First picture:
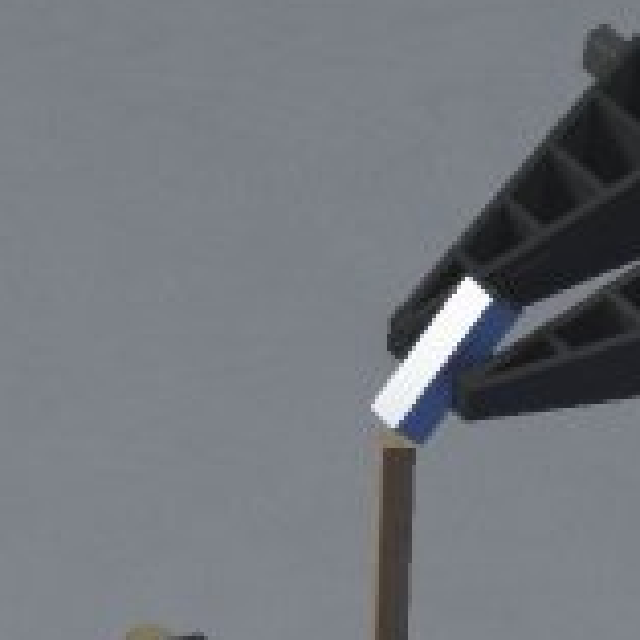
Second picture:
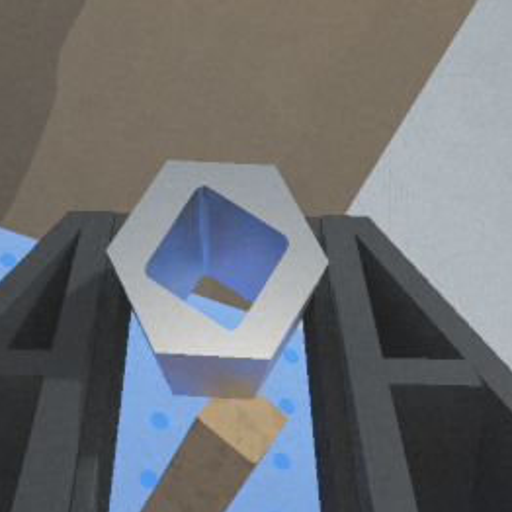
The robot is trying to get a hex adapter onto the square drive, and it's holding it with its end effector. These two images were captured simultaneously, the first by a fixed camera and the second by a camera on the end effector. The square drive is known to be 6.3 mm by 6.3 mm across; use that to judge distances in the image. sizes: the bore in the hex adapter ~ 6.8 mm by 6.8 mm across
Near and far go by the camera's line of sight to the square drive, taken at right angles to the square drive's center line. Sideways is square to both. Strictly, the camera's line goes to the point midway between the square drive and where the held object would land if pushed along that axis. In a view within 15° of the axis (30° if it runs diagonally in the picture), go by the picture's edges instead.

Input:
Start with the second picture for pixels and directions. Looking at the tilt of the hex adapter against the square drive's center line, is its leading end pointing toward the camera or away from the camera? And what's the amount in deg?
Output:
Away, 34°

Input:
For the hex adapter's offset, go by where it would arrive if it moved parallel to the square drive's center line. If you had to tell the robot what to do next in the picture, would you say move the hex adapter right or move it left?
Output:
I'd say move it right.

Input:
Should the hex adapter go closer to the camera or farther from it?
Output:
Closer

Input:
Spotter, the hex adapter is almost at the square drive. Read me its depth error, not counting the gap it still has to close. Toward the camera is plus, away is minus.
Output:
-1.5 mm

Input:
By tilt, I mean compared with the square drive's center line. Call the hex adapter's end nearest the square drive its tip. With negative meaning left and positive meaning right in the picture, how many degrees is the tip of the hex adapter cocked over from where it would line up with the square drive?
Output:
2°

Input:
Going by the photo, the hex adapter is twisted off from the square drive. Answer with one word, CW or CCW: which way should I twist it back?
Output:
CW

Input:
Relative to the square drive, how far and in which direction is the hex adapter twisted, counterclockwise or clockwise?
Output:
It's twisted 5° counterclockwise.
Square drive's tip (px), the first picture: (396, 441)
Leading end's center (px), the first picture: (398, 424)
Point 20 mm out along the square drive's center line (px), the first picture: (400, 342)
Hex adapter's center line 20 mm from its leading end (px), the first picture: (462, 339)
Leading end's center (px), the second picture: (216, 326)
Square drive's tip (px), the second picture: (243, 416)
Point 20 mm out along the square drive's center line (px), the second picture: (333, 276)
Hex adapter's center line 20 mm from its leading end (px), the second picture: (216, 285)
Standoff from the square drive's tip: 6.1 mm
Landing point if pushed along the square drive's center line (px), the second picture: (193, 366)
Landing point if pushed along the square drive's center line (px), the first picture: (397, 455)

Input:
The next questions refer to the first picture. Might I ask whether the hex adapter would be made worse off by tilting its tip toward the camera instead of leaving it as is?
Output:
Yes

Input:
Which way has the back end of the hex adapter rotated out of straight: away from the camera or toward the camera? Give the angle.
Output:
Away from the camera, 9°
